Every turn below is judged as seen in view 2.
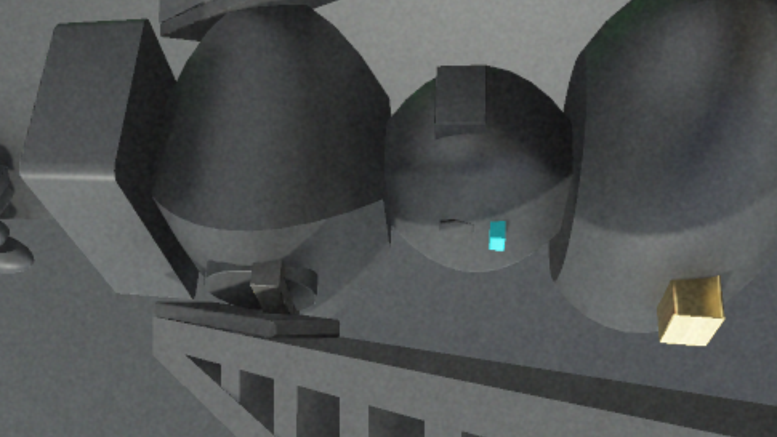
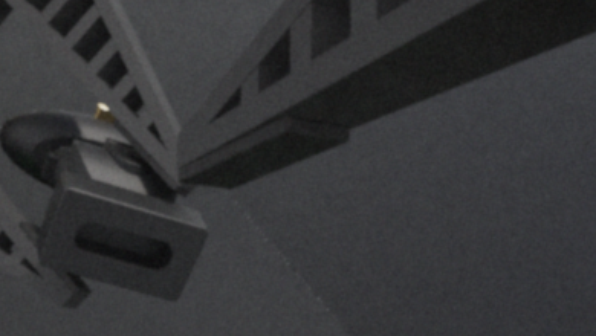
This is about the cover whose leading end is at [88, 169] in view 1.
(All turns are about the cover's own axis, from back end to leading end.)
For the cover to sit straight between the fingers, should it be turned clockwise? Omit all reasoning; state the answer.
yes
